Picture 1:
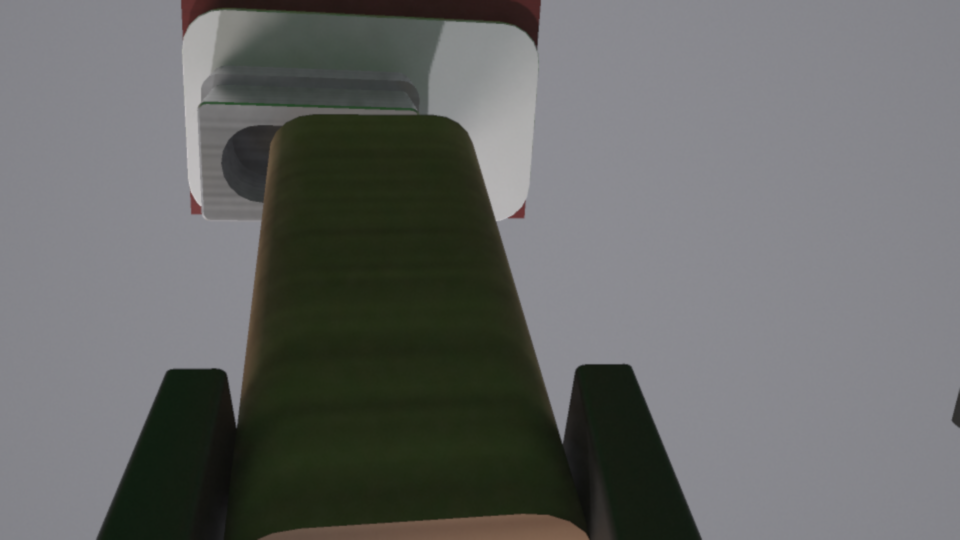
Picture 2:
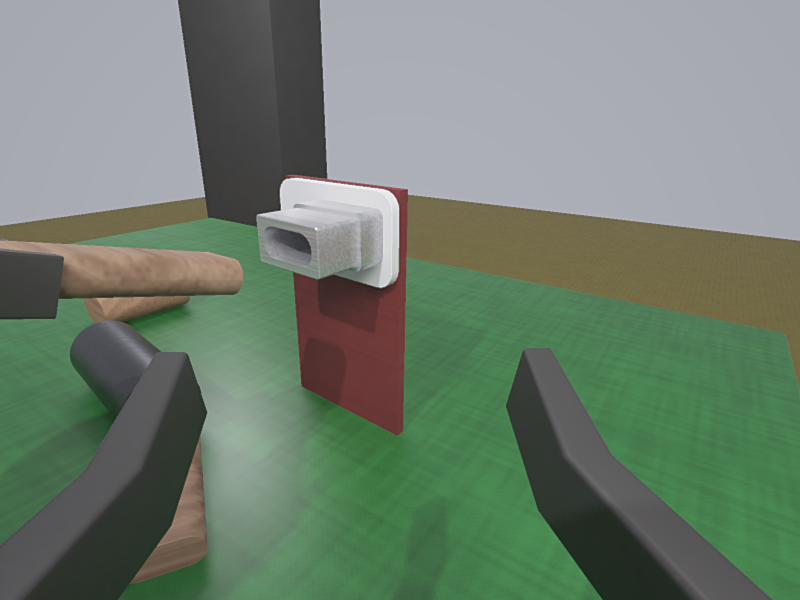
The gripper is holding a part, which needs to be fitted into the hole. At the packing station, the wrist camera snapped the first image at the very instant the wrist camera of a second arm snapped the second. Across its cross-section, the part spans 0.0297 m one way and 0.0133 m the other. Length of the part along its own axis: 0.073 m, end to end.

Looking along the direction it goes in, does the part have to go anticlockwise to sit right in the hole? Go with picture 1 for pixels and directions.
No
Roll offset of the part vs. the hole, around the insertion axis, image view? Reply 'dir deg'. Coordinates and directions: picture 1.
ccw 2
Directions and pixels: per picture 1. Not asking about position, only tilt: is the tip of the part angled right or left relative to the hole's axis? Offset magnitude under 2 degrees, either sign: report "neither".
neither
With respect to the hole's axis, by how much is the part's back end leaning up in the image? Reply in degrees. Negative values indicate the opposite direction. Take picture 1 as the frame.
-15
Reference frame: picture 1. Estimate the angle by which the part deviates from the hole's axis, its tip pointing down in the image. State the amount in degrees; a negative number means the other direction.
-15
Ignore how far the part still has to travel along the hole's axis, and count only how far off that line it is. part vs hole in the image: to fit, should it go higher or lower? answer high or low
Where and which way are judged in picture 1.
low
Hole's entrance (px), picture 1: (311, 165)
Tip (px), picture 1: (373, 156)
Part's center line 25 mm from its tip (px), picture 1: (381, 249)
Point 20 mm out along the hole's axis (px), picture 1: (309, 194)
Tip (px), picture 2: (219, 272)
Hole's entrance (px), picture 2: (286, 246)
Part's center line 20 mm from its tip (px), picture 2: (166, 271)
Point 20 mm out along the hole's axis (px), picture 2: (242, 256)
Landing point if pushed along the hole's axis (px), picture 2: (273, 258)
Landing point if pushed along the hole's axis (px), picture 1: (365, 126)
